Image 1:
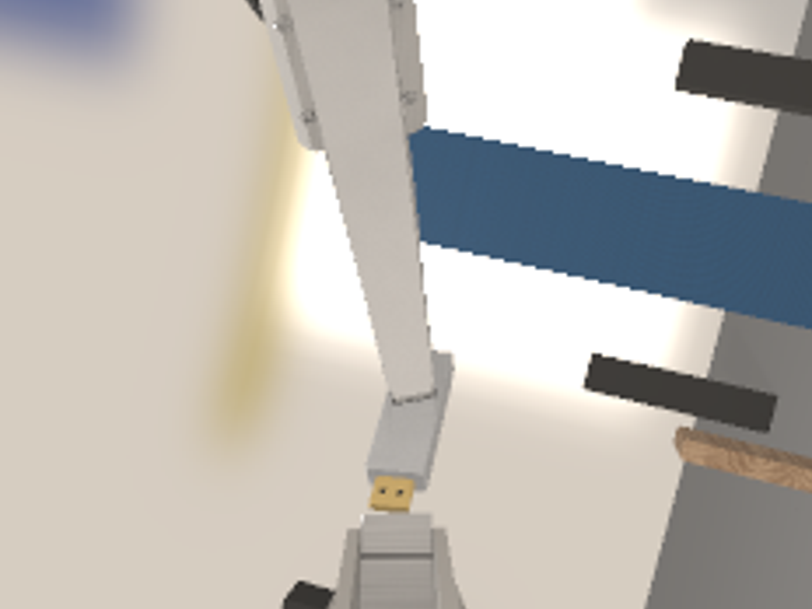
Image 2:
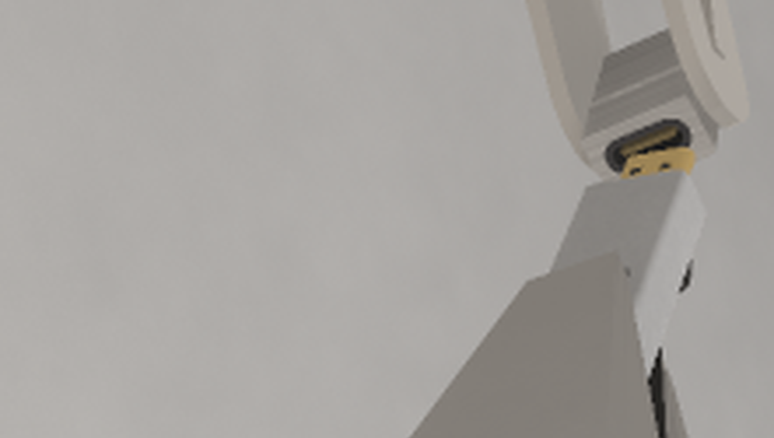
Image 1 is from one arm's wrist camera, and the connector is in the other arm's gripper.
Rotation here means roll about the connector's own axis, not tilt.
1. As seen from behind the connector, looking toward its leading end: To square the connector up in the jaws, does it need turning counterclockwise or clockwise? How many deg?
Counterclockwise, 2°
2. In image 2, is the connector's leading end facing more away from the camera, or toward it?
Away
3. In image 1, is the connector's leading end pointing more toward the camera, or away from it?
Toward
